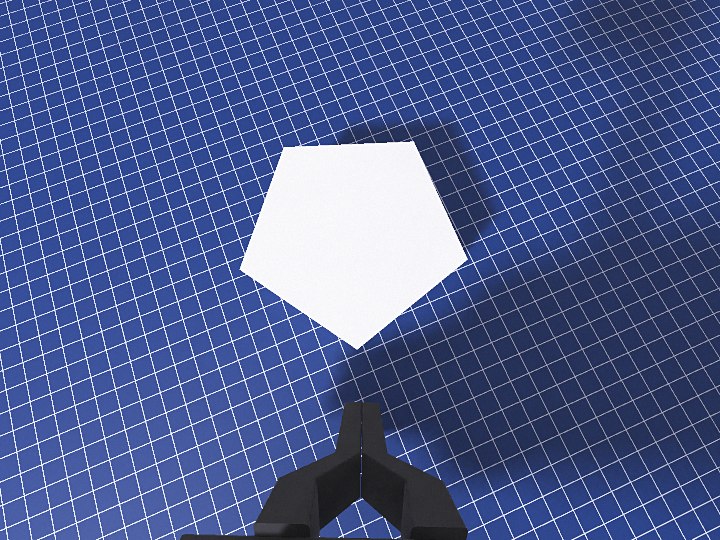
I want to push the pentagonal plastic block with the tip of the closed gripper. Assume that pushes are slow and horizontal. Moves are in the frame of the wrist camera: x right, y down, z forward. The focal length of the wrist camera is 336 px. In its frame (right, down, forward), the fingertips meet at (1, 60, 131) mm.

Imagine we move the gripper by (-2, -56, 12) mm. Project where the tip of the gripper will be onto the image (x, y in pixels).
(357, 279)

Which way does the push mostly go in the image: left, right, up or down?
up

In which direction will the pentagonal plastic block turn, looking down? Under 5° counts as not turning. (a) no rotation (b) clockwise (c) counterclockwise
a

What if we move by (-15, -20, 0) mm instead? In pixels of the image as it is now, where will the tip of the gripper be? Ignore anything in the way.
(323, 372)
